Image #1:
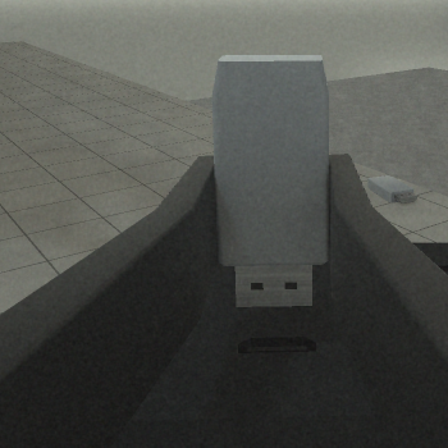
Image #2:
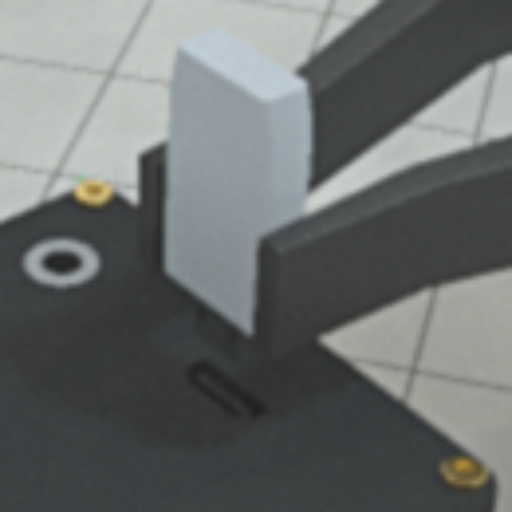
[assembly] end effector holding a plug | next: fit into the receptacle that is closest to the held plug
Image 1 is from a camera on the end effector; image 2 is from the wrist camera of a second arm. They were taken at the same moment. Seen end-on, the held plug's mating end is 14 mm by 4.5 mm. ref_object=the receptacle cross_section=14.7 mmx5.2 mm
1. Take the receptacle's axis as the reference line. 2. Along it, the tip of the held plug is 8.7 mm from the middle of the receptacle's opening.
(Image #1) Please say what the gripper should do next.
It's lined up and straight, so guide it straight in.
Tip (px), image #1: [275, 301]
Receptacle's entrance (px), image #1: [276, 344]
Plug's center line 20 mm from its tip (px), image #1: [273, 199]
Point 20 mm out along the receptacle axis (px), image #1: [274, 244]
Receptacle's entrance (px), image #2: [223, 390]
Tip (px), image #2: [227, 344]
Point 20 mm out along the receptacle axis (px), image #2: [230, 280]
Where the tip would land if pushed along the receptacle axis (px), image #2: [224, 391]
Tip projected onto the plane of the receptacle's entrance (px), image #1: [276, 344]
